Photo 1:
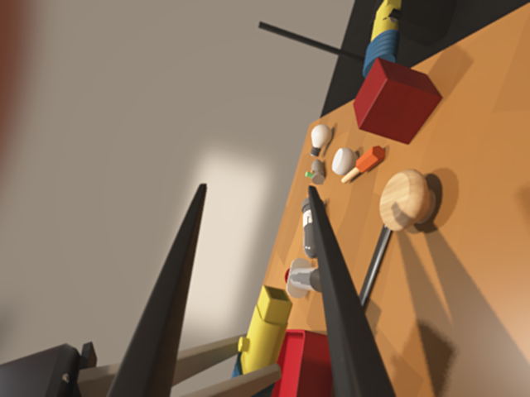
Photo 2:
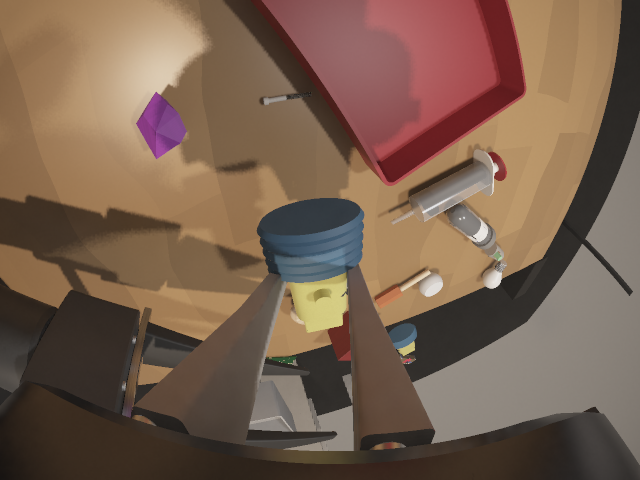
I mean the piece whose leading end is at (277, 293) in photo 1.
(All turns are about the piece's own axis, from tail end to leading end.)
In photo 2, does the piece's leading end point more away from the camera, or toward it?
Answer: Away
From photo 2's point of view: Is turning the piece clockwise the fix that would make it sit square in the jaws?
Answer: Yes
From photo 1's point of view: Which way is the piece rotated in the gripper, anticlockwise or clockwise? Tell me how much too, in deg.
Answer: Clockwise, 13 degrees
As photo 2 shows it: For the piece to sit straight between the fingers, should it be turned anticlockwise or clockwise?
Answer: Clockwise
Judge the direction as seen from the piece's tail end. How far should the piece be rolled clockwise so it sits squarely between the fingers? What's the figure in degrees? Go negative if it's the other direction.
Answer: 13
